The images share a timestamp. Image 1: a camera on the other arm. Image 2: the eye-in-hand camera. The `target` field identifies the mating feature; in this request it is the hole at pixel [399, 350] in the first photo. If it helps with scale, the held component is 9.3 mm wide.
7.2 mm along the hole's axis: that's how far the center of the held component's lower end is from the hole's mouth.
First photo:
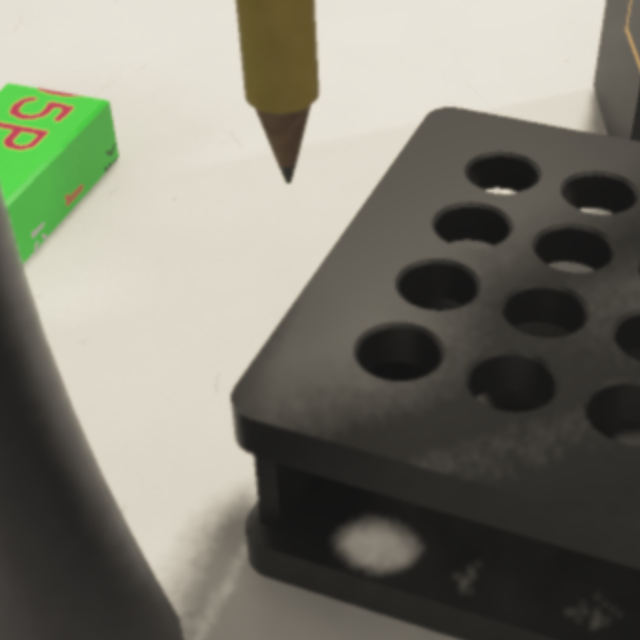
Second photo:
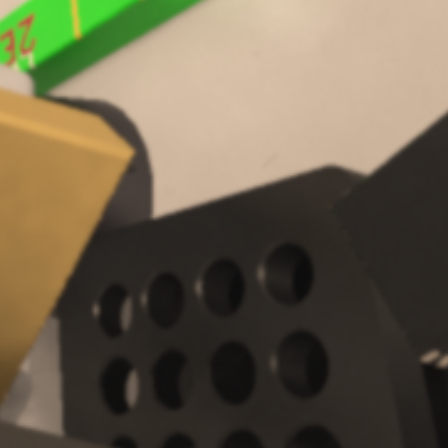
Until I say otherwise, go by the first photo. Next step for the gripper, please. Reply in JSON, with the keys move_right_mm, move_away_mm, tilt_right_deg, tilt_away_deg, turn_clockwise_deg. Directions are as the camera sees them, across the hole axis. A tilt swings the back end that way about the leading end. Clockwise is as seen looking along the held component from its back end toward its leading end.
{"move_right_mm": 13.3, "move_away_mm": -25.5, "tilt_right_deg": 1, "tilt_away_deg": 0, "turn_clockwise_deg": 0}
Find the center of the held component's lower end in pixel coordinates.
(288, 182)
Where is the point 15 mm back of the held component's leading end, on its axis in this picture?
(280, 74)
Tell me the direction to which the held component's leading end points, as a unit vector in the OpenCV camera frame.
[0.03, 0.69, 0.72]
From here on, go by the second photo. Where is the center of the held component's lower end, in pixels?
(134, 169)
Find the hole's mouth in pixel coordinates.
(112, 309)
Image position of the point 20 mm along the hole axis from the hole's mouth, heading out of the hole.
(22, 286)
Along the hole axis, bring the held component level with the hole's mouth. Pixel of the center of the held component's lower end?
(167, 178)
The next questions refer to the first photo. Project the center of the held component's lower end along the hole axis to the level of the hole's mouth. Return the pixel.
(291, 228)
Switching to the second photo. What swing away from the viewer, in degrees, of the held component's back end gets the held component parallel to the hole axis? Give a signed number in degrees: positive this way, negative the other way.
-1
